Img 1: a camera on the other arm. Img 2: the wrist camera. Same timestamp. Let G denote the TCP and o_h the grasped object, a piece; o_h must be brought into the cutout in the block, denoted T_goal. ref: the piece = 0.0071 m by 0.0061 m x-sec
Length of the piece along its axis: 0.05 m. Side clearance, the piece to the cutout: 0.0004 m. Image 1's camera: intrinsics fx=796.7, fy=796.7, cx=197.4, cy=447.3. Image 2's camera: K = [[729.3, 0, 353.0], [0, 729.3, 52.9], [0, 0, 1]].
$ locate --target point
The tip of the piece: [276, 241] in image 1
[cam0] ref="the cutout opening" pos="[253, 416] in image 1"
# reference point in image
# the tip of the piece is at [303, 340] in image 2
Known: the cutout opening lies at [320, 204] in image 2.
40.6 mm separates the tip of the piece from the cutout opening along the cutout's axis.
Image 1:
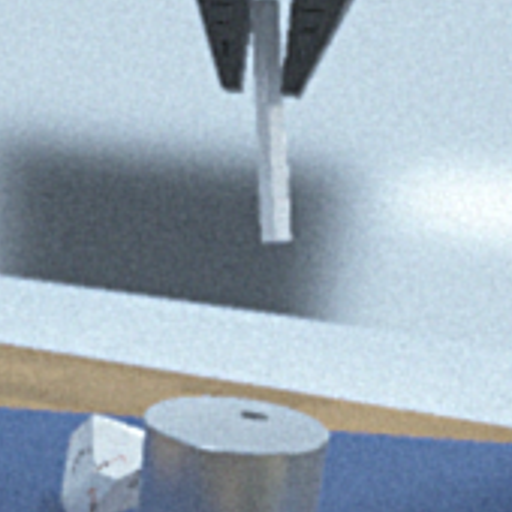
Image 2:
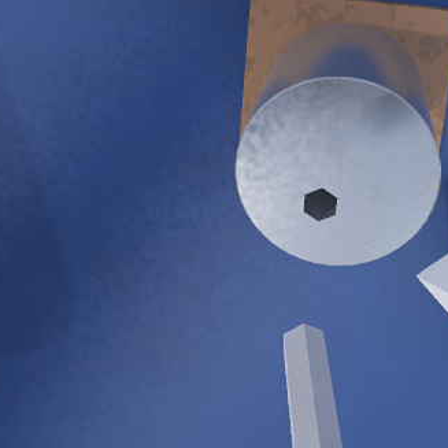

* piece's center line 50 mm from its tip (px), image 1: [264, 1]
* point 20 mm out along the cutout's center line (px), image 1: [264, 333]
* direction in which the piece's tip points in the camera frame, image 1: [0.07, 0.98, 0.18]
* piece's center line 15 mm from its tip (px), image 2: [313, 420]
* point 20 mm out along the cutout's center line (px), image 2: [313, 256]
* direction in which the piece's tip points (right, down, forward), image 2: [-0.16, -0.38, 0.91]
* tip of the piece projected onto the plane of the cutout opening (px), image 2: [319, 215]
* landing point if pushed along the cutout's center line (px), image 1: [255, 413]

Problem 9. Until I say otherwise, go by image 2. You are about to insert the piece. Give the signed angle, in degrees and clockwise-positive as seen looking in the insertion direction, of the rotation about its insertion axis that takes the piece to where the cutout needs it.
+5°

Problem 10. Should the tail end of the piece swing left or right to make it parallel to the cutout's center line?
left

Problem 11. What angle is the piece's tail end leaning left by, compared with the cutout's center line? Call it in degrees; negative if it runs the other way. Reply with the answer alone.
-11

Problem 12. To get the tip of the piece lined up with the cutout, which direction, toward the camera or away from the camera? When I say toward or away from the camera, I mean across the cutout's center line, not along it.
toward

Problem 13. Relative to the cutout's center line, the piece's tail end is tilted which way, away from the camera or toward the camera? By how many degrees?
away, 6°

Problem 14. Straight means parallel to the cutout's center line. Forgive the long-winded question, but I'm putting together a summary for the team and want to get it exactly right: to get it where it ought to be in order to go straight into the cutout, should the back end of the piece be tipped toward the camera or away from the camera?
Toward
